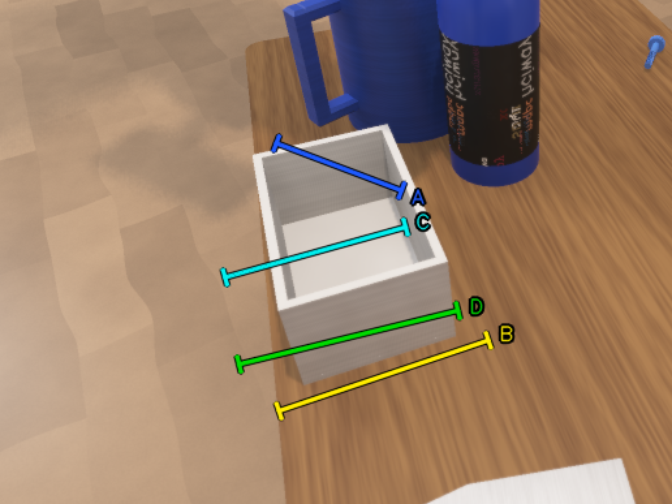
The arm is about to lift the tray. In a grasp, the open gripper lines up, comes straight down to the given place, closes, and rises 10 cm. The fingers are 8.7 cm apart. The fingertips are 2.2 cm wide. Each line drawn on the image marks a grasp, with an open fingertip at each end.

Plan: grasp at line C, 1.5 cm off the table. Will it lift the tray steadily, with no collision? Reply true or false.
false
